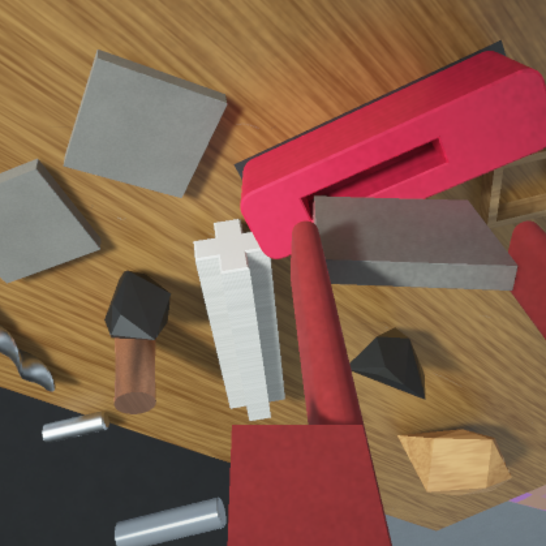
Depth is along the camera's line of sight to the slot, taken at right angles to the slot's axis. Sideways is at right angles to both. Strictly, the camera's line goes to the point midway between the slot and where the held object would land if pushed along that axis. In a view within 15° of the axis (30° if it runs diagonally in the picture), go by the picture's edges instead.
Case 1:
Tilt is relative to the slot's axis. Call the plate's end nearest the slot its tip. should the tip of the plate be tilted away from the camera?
no

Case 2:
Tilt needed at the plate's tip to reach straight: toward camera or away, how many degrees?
Toward, 4°

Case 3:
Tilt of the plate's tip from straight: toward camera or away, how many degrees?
Away, 4°

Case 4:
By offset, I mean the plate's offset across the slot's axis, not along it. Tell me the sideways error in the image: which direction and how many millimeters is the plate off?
Right, 0.9 mm

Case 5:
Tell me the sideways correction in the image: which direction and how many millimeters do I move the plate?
Left, 0.9 mm

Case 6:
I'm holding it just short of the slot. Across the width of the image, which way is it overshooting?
To the right.

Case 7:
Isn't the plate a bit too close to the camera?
No

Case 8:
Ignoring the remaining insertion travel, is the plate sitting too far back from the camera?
Yes.

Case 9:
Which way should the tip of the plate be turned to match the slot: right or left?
Left

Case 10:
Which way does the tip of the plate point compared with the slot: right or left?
Right

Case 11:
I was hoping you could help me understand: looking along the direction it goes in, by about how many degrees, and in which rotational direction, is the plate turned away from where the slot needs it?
26° clockwise

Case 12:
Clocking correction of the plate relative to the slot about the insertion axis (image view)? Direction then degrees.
CCW 26 deg
